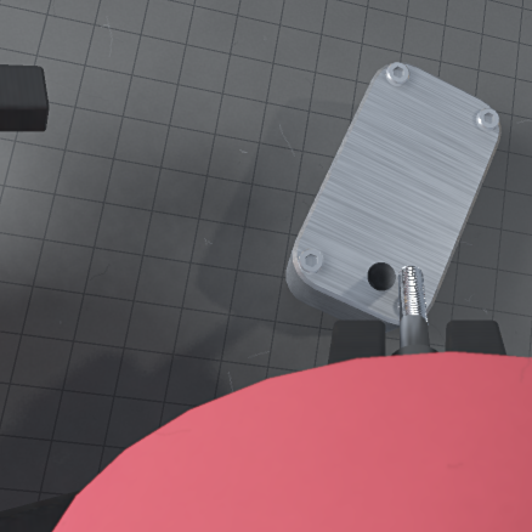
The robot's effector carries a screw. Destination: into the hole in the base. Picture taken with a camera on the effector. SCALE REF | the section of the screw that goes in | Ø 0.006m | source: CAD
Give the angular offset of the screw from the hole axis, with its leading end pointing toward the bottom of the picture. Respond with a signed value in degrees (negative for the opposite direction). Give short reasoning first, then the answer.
Leading end at x=410, y=275
30 mm back along its center line: x=414, y=346
If it were straight, that would be at x=447, y=251
The difference has a component of 91.1 px toward the bottom of the picture
At about 5.15 px/mm, that's 91.1 / 5.15 = 17.7 mm
Its tail end leans asin(17.7 / 30) = 36° that way, so its leading end points toward the top of the picture
So: -36

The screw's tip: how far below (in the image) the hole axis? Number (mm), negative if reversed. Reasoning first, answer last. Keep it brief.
Leading end at x=410, y=275, hole at x=381, y=276
Gap along the axis ≈ 7.5 mm
Pushed straight in, it lands at x=403, y=280
Its miss has a component of 3.3 px toward the bottom of the picture
Scale that way ≈ 4.02 px/mm
Offset = 3.3 / 4.02 = 0.8 mm
So: 0.8

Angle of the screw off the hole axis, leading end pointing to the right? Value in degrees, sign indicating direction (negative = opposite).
10

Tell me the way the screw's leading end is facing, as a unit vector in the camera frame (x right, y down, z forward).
[0.00, -0.44, 0.90]

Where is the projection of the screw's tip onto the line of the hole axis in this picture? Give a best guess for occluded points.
x=387, y=271
